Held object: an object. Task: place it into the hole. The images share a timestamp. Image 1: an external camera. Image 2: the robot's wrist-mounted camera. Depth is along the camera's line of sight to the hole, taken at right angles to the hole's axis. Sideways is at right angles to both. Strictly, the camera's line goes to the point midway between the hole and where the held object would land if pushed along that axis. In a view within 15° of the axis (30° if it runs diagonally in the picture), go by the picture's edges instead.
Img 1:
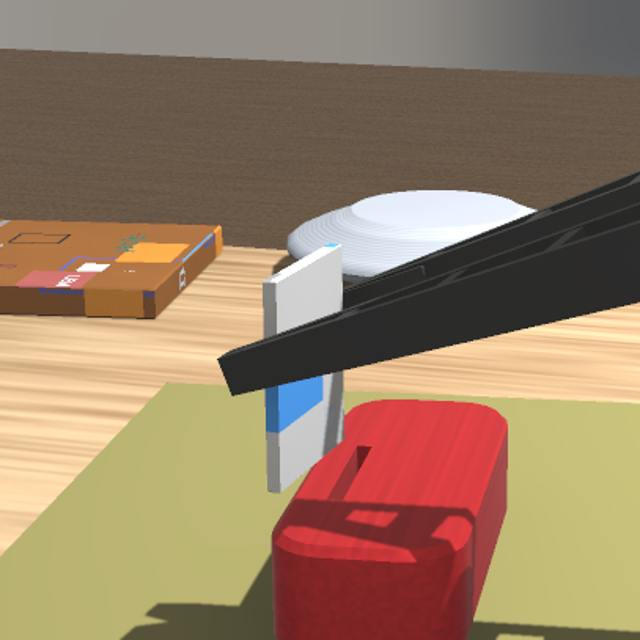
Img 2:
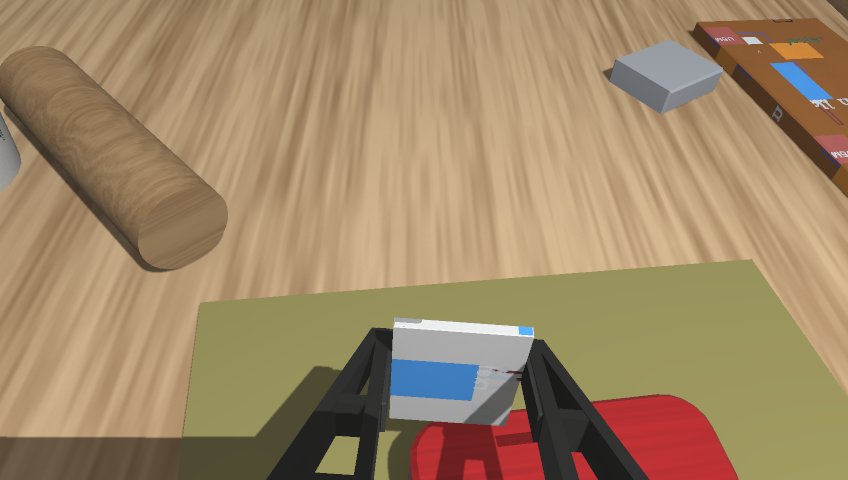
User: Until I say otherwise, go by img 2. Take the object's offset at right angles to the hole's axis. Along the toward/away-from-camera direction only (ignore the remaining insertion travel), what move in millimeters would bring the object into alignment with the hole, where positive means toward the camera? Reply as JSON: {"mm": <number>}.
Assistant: {"mm": -10}
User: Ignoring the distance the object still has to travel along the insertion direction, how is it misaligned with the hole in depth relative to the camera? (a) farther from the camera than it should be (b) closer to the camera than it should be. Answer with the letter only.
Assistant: b
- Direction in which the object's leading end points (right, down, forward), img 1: [-0.01, 0.97, 0.24]
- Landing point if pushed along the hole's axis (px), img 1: [308, 527]
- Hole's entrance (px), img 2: [549, 435]
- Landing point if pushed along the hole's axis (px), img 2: [443, 440]
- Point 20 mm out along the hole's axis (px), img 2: [570, 388]
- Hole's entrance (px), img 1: [350, 471]
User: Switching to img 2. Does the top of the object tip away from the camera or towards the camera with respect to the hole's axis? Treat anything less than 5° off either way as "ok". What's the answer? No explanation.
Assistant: ok
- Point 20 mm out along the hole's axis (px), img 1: [348, 356]
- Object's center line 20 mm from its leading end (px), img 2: [456, 365]
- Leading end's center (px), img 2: [447, 418]
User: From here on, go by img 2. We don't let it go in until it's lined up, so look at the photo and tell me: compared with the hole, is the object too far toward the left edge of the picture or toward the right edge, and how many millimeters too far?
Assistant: Toward the left edge, 22 mm
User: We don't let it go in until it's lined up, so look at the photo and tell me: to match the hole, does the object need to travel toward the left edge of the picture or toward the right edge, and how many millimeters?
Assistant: Toward the right edge, 22 mm
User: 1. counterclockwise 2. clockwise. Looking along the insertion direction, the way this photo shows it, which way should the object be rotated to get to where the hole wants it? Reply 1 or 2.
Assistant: 1
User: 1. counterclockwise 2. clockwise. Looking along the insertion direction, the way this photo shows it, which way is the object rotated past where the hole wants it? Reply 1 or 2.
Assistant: 2
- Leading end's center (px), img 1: [307, 465]
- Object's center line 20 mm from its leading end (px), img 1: [305, 339]
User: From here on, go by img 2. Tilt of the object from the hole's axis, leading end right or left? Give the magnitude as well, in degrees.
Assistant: 0°
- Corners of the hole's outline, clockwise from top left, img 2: [495, 435], [599, 423], [603, 434], [497, 447]
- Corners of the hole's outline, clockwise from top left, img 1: [357, 445], [372, 446], [343, 500], [326, 499]
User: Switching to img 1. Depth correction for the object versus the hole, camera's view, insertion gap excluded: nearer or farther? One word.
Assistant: farther
